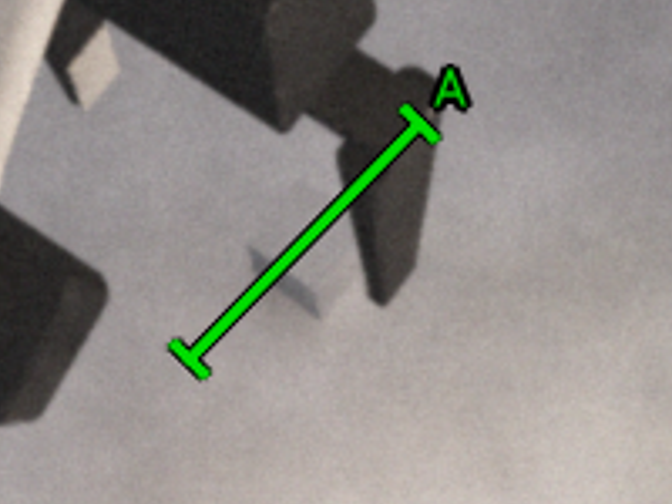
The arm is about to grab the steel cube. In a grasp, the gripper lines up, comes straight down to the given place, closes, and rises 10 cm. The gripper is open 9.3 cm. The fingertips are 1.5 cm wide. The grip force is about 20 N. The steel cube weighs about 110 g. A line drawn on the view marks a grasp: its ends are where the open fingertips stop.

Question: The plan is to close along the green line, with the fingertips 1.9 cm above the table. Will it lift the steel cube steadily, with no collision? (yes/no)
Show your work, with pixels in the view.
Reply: Open fingertips: [189, 359] and [419, 123]
Way in: clear.
The fingers overlap it by 0.5 cm from their tips.
Width at the pads: 2.5 cm
Once gripped, the pads press on it head-on.
Weight: about 110 g
Center of mass: [310, 249], 0.1 cm horizontally from the middle of where it's gripped
The pads can hold that.
Answer: yes
